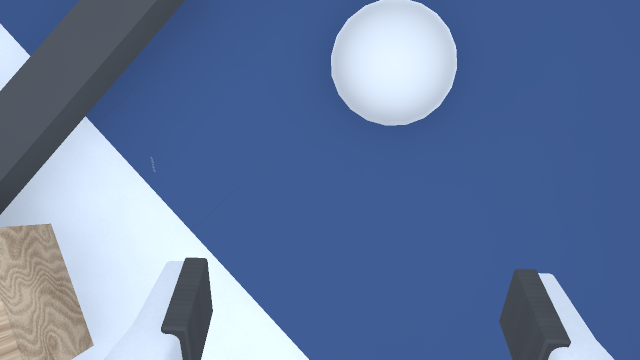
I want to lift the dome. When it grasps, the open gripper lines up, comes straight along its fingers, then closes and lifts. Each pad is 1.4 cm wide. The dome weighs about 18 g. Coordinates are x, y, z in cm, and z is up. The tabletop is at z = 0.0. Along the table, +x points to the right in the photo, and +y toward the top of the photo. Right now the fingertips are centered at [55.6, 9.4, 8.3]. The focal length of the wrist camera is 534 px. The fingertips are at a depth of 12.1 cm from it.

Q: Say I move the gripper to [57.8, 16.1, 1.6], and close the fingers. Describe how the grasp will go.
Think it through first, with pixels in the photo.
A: Open fingertips: [313, 68] and [500, 75]
Their height above the table: 1.6 cm
Way in: clear.
The fingers overlap it by 0.7 cm from their tips.
They meet a corner or a slope.
That's too steep for friction to hold.
Answer: It slips out of the fingers as they lift.

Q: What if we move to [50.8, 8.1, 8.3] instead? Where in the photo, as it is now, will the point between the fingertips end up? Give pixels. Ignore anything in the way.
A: [146, 349]

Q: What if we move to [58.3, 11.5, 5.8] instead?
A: [448, 199]

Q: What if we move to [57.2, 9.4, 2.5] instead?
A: [392, 262]

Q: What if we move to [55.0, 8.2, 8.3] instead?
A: [334, 344]
